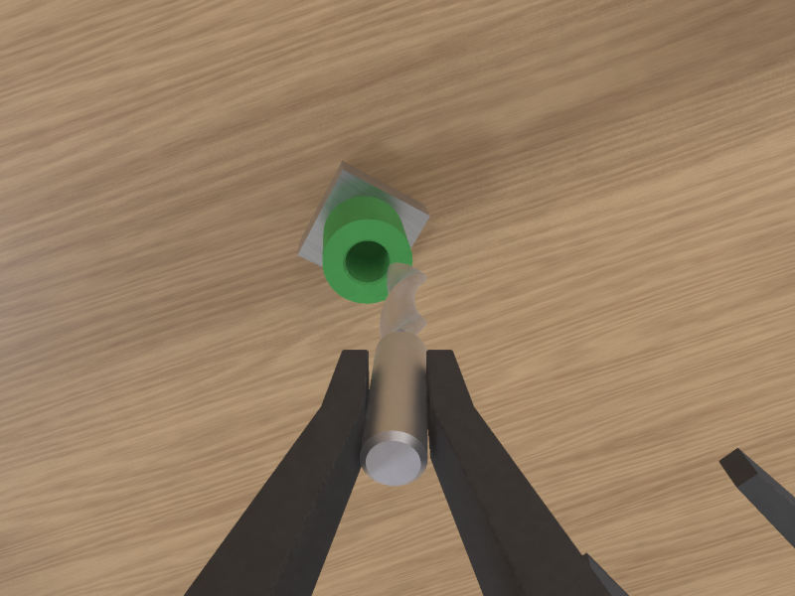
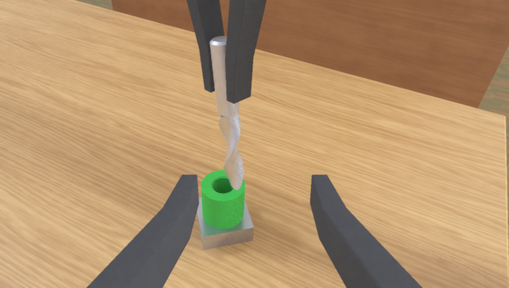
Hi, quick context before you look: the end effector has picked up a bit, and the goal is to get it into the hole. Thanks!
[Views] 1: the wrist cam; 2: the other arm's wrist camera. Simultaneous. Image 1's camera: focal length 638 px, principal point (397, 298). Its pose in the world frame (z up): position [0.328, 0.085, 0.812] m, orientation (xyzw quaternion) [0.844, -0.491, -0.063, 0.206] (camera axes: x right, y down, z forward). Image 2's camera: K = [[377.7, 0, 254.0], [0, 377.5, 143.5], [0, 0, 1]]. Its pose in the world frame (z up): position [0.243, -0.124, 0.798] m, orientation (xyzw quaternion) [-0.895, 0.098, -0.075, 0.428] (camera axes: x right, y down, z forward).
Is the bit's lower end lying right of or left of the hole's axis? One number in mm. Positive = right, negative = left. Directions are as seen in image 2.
7.2
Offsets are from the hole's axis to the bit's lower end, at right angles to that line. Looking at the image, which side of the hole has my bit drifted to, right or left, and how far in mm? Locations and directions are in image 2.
Right, 7.2 mm
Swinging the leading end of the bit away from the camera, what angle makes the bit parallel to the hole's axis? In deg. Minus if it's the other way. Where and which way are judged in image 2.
6
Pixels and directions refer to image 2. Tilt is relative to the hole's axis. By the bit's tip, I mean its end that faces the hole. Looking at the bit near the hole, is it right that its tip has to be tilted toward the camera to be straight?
No
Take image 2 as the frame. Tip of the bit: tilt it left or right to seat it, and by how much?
Left by 5°
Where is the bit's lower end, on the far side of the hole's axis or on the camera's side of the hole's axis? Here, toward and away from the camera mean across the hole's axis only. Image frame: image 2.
Camera's side
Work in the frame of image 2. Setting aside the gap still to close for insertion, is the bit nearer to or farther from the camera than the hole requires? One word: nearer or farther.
nearer
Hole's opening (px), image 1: (367, 262)
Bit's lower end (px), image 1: (407, 273)
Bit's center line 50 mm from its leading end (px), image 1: (400, 356)
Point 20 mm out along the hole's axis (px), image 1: (371, 288)
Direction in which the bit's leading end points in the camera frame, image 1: [0.04, -0.41, 0.91]
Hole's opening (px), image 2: (223, 184)
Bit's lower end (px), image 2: (235, 184)
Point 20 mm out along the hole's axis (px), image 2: (223, 160)
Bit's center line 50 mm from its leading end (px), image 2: (228, 108)
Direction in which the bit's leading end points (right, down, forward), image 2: [0.04, 0.84, 0.54]
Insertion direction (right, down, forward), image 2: [-0.05, 0.78, 0.62]
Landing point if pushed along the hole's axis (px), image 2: (234, 194)
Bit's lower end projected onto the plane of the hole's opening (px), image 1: (403, 262)
